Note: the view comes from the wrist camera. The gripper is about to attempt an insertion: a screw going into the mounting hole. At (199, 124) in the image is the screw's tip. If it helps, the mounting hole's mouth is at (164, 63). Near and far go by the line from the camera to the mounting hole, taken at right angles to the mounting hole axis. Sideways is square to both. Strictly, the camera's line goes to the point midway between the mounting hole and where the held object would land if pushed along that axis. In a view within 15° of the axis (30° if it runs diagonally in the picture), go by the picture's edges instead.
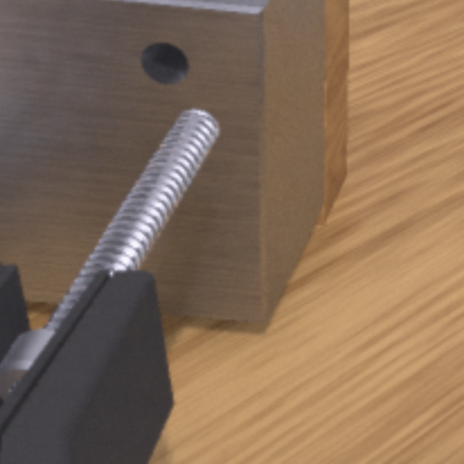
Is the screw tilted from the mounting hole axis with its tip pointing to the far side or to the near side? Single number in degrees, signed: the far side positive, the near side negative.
-10
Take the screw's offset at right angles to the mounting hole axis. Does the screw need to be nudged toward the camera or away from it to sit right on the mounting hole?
Away from it
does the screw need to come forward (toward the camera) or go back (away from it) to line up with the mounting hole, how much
back, 7.4 mm
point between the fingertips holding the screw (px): (73, 337)
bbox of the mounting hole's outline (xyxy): [141, 42, 188, 84]
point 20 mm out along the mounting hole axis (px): (104, 136)
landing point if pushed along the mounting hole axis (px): (242, 63)
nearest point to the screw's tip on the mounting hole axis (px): (114, 124)
